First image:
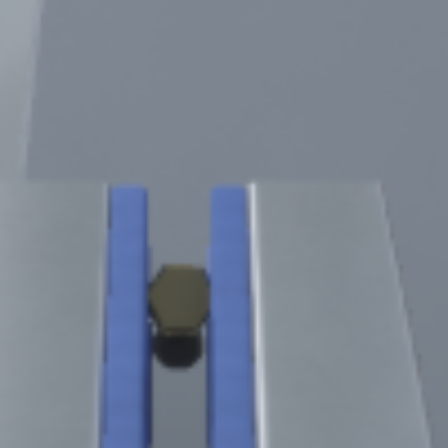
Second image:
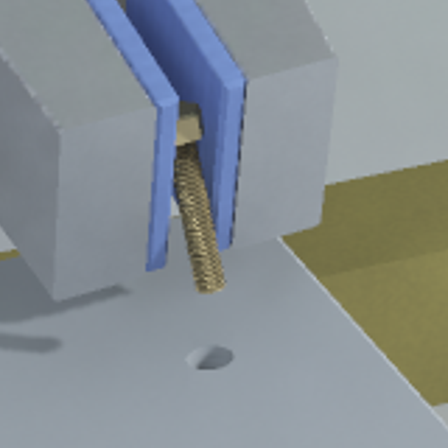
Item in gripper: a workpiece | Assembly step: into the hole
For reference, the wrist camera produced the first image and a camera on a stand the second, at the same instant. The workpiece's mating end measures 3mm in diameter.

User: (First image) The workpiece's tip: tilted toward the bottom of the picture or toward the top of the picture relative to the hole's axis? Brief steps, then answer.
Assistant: Tip at [171, 318]
10 mm back along its center line: [176, 308]
If it were straight, that would be at [170, 290]
The difference has a component of 17.4 px toward the bottom of the picture
At about 12.98 px/mm, that's 17.4 / 12.98 = 1.3 mm
Its top leans asin(1.3 / 10) = 7° that way, so its tip points toward the top of the picture
Final answer: up

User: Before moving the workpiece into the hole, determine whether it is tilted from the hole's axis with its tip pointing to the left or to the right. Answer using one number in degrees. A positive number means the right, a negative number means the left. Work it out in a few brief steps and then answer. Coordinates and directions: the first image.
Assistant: Tip at [171, 318]
10 mm back along its center line: [176, 308]
If it were straight, that would be at [170, 290]
The difference has a component of 6.0 px to the right
At about 13.41 px/mm, that's 6.0 / 13.41 = 0.4 mm
Its top leans asin(0.4 / 10) = 2° that way, so its tip points to the left
Final answer: -2

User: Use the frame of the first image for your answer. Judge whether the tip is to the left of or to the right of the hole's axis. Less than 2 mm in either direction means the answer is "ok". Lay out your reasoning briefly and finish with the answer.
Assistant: Tip at [171, 318], hole at [178, 344]
Gap along the axis ≈ 8.0 mm
Pushed straight in, it lands at [171, 338]
Its miss has a component of 6.3 px to the left
Scale that way ≈ 11.61 px/mm
Offset = 6.3 / 11.61 = 0.5 mm
Final answer: ok
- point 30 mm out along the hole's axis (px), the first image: [177, 257]
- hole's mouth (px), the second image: [210, 357]
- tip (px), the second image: [210, 287]
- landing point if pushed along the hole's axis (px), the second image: [217, 358]

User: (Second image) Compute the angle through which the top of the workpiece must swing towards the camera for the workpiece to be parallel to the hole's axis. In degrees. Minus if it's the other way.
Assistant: +6

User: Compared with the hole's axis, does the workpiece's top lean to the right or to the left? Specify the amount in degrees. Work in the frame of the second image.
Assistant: left, 5°
